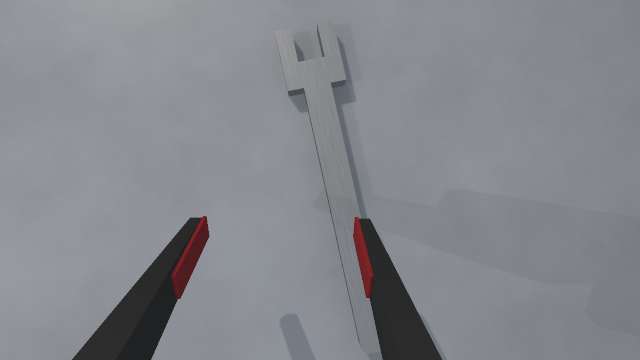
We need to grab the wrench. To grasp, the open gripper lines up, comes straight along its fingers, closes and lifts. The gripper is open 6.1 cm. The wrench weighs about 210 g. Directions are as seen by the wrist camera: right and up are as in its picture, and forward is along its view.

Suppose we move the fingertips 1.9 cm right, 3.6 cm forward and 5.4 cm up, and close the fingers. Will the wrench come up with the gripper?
No

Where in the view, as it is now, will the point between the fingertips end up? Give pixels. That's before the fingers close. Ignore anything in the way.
[326, 116]

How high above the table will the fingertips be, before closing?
1.3 cm

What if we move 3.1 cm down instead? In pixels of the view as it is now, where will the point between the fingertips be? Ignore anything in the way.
[281, 300]

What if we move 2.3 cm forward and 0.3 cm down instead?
[287, 225]
